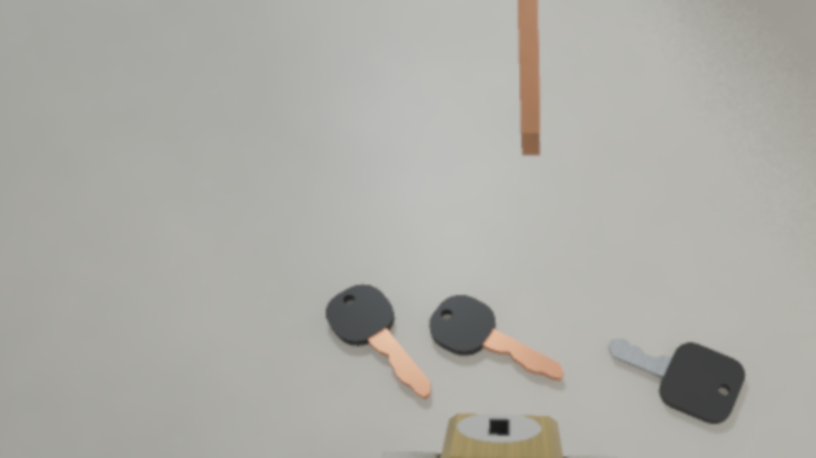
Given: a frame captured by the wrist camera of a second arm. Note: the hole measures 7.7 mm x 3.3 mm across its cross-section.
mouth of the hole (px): (499, 427)
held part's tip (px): (531, 155)
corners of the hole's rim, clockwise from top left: (489, 418), (510, 419), (510, 436), (487, 435)
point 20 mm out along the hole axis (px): (502, 299)
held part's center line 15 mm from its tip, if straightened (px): (535, 40)
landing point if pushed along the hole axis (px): (521, 419)
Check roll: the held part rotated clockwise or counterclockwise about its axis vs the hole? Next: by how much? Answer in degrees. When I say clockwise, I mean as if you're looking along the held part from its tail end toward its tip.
clockwise, 3.3 deg
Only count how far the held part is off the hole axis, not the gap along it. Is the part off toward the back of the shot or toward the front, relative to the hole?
Toward the back
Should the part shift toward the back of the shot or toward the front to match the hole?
Toward the front
